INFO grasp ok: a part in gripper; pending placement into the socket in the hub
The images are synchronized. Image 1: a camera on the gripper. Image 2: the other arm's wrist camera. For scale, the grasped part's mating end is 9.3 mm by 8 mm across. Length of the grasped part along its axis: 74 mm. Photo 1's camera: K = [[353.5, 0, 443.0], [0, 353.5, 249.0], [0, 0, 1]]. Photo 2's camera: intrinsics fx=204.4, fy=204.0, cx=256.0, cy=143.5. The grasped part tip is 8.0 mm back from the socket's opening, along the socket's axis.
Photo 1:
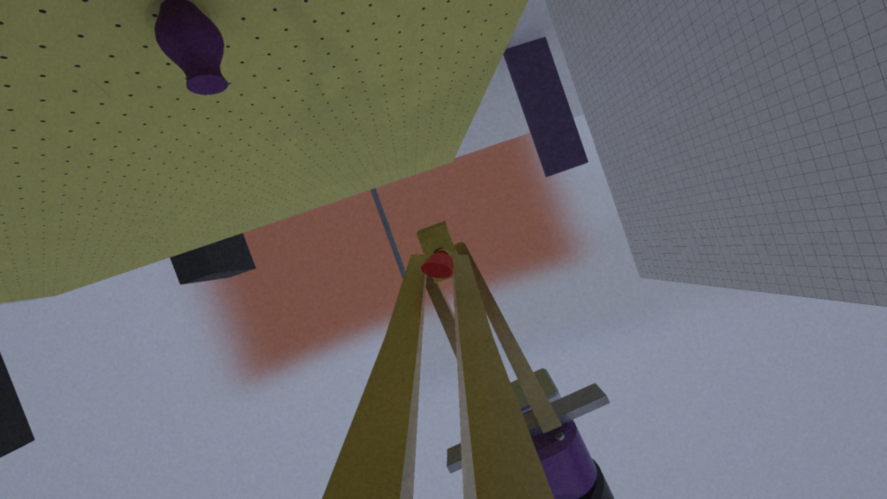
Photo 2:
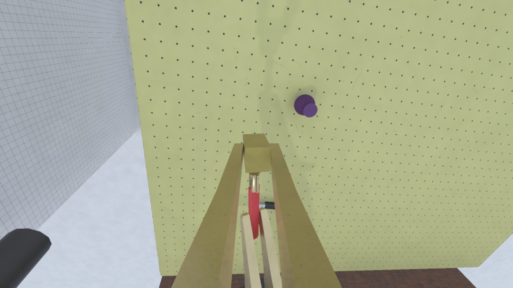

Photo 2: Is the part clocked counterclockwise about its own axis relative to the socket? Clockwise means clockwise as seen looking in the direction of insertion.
No
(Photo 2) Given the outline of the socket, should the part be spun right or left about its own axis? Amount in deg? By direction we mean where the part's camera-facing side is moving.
Left, 30°
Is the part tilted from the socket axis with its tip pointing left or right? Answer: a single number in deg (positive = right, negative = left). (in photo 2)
+1
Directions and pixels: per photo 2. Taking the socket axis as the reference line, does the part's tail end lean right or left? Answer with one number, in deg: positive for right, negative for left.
-1
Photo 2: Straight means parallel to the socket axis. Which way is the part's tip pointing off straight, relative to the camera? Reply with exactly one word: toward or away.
toward
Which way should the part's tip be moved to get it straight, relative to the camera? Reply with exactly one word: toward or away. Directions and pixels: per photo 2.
away
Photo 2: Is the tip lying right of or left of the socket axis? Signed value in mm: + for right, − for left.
-2
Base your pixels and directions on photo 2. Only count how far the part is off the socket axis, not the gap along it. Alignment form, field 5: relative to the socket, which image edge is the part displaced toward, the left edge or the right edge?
Left edge
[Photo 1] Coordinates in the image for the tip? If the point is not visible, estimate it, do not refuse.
(442, 256)
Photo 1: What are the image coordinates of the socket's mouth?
(440, 255)
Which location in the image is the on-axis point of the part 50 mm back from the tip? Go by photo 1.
(439, 264)
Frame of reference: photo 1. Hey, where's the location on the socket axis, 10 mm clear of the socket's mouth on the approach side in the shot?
(440, 259)
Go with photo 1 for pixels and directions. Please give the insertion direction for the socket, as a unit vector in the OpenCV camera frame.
[-0.01, -0.17, 0.99]
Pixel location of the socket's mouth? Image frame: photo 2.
(255, 163)
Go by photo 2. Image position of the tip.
(254, 172)
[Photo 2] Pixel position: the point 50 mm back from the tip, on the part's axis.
(253, 218)
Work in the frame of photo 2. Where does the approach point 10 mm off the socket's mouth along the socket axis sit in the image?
(256, 175)
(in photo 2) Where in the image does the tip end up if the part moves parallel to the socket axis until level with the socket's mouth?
(253, 163)
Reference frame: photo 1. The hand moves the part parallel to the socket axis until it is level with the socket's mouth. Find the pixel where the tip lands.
(442, 253)
